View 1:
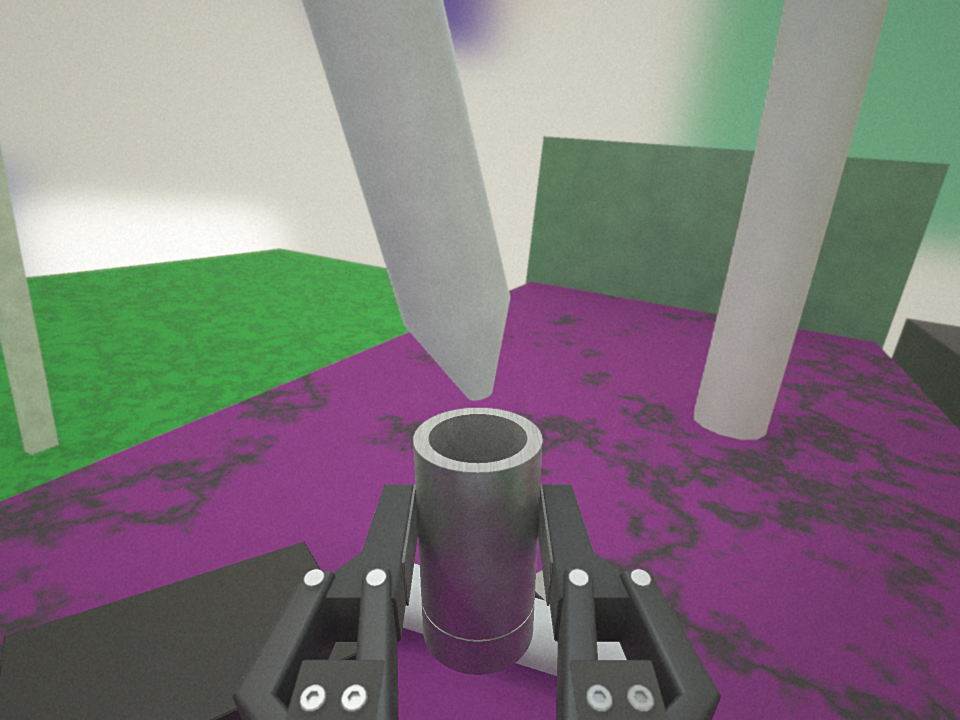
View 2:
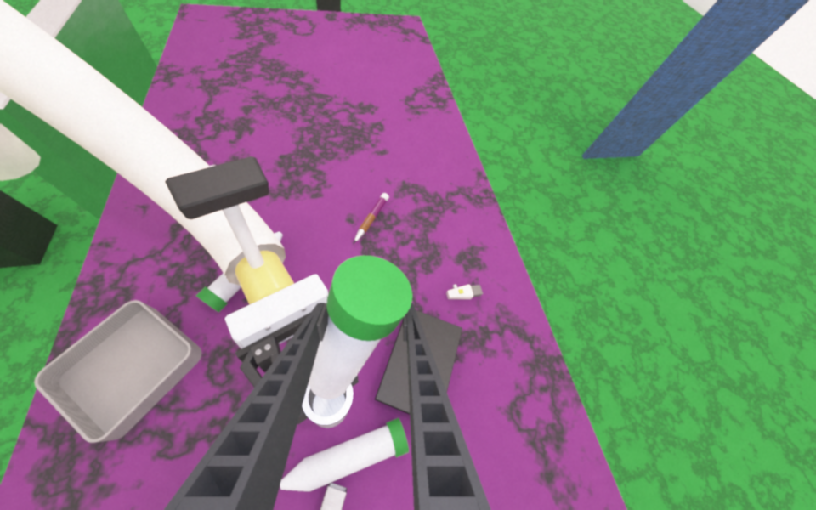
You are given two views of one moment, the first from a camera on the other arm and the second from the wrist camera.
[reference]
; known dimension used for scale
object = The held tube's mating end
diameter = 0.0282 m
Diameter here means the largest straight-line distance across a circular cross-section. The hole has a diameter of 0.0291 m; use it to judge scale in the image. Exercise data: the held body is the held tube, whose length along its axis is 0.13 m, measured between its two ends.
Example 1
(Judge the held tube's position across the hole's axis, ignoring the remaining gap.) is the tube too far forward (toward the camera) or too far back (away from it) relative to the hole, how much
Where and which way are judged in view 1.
too far forward, 4 mm
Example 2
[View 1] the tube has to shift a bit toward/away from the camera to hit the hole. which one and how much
away, 4 mm
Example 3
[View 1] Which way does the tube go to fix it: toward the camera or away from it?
Away from the camera, 4 mm.
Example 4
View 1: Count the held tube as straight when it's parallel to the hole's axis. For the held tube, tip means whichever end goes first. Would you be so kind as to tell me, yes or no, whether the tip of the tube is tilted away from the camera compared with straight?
Yes
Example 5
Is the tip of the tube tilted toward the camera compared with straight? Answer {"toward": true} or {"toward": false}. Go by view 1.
{"toward": false}
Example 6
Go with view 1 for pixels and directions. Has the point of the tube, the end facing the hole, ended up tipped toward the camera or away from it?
Away from it
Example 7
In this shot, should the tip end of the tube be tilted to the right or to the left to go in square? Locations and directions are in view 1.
It should be tilted to the left.
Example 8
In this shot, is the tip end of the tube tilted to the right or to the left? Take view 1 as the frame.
It's tilted to the right.
